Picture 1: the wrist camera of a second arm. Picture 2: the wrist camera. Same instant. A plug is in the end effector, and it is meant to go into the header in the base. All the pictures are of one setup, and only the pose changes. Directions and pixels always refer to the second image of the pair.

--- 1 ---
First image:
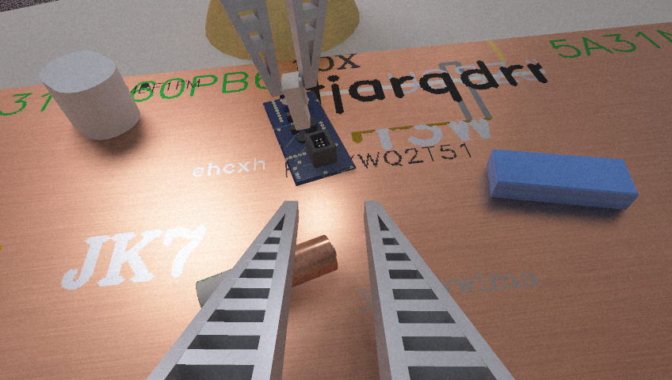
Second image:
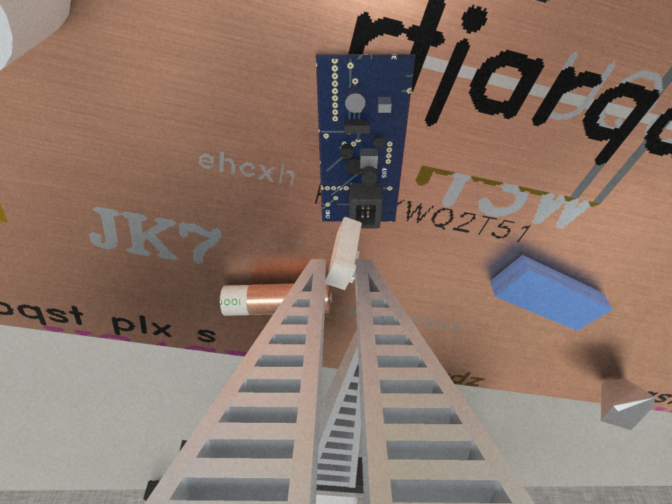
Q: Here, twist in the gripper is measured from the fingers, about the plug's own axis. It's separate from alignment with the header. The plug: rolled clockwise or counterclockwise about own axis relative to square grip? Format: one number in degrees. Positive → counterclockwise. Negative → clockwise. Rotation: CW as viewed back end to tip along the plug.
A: -18

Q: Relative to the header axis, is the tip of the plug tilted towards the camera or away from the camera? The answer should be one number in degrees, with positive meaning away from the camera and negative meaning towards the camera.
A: 1

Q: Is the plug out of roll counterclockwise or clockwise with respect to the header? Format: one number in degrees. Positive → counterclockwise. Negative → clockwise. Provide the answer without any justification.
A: -18
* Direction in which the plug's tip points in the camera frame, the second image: [0.15, -0.70, 0.70]

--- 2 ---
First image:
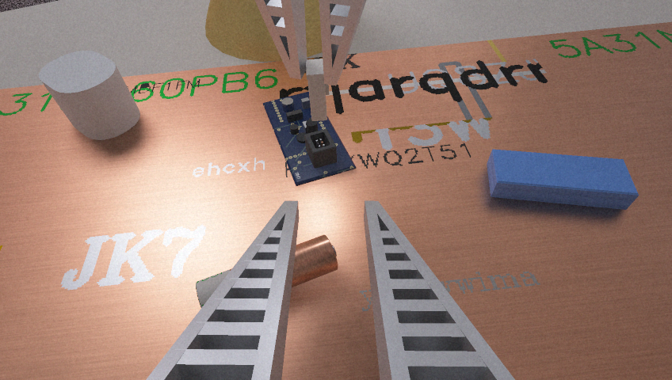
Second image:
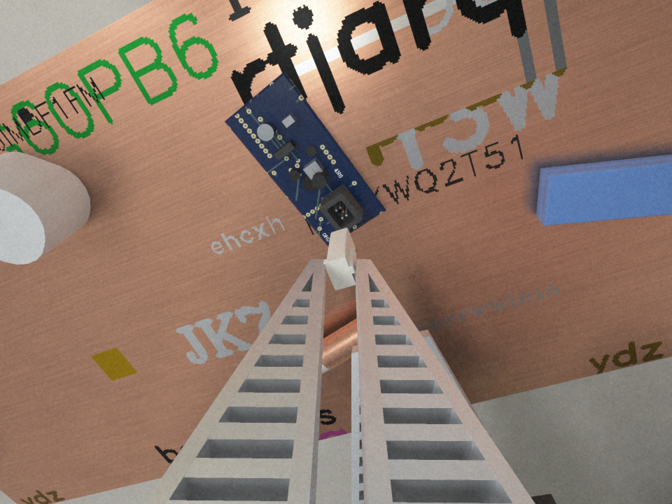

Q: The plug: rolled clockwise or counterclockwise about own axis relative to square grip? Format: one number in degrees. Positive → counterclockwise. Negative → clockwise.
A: 20

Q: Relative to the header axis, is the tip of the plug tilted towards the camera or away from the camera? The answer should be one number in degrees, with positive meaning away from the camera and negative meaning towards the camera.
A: 0

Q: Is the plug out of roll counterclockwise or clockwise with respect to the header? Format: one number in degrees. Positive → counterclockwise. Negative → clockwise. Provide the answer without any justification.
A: -16
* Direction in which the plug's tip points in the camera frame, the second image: [0.06, -0.47, 0.88]

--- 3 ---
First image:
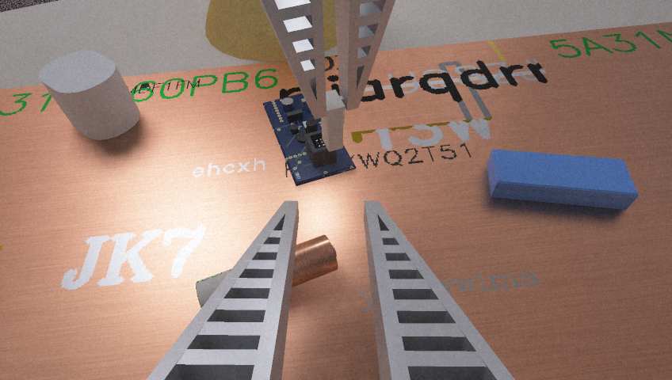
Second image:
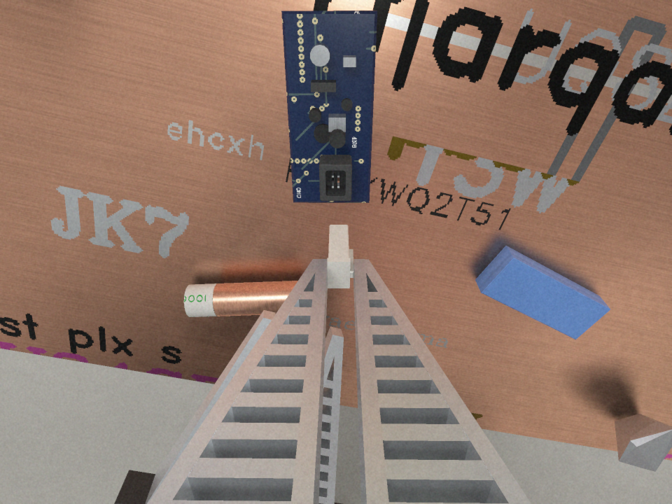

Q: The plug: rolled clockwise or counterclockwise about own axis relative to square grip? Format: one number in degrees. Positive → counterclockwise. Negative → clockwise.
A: 0

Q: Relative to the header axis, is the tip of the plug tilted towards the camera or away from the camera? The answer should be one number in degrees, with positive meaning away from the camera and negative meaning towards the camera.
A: -3

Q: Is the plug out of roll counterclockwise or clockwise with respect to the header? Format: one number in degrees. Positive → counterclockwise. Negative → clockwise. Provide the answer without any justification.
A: 0
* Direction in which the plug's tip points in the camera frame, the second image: [0.01, -0.57, 0.82]

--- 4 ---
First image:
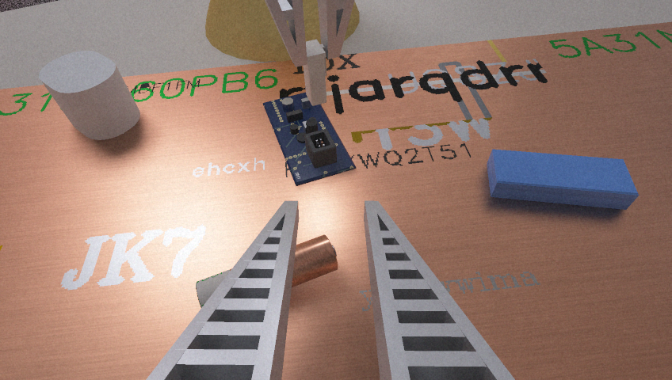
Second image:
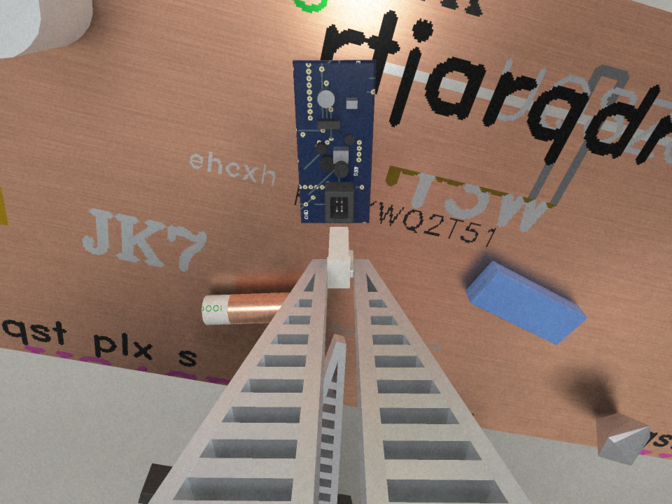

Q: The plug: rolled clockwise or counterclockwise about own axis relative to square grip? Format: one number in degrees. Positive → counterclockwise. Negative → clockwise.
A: 0

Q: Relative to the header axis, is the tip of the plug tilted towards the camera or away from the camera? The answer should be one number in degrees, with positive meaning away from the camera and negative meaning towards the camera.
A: 0

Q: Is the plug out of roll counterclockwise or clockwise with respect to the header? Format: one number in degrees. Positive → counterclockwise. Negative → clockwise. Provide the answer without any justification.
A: 0
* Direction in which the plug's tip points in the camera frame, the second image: [0.01, -0.53, 0.85]

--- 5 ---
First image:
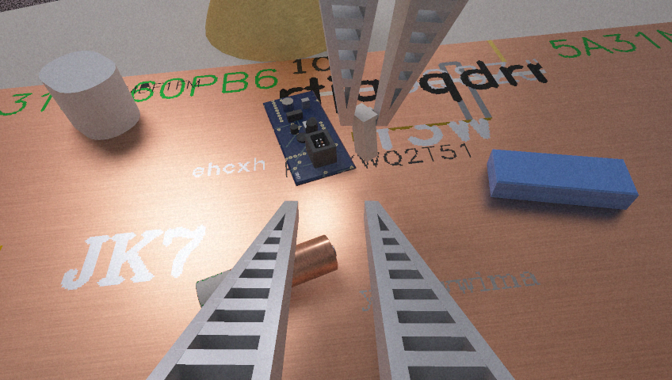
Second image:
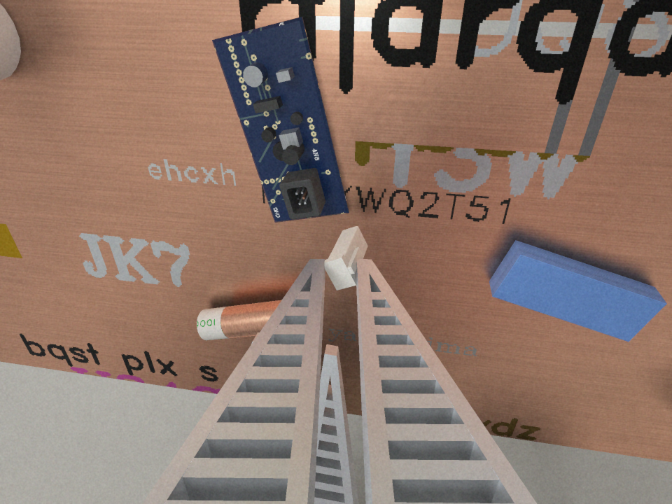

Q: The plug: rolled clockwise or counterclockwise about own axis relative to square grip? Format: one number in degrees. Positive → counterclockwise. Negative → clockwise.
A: 27

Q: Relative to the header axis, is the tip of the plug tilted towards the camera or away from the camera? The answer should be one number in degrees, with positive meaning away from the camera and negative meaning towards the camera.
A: 0

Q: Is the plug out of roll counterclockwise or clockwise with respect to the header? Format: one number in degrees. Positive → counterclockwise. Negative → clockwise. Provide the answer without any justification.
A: 14
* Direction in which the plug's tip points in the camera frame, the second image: [0.25, -0.51, 0.82]

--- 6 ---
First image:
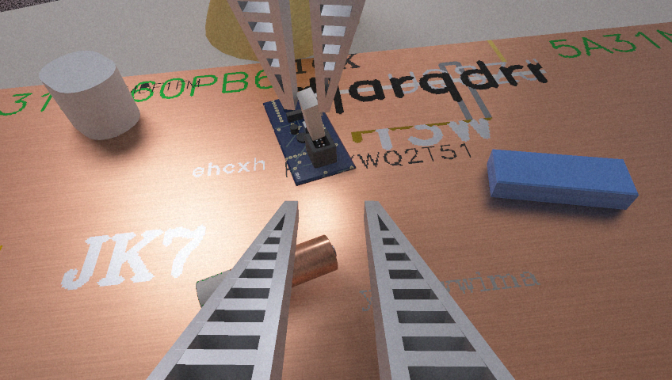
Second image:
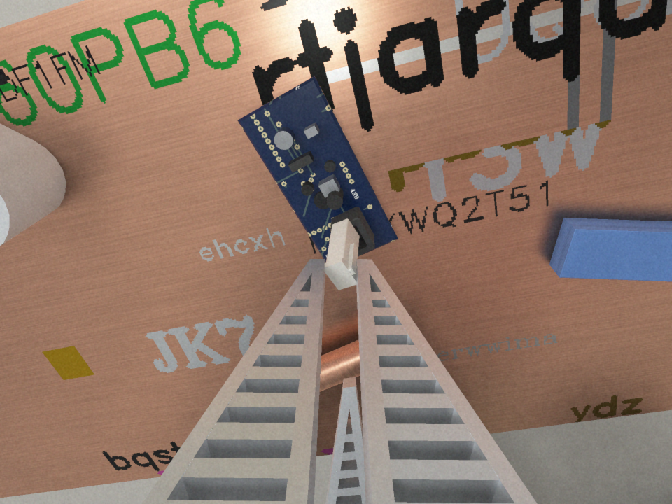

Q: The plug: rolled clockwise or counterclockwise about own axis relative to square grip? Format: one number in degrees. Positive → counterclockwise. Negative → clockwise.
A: 29

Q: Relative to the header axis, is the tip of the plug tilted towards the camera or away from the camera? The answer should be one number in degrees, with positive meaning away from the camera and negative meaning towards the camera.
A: -12

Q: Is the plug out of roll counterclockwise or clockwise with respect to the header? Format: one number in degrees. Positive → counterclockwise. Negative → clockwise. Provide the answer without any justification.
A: 0
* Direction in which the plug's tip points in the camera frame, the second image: [0.10, -0.66, 0.75]
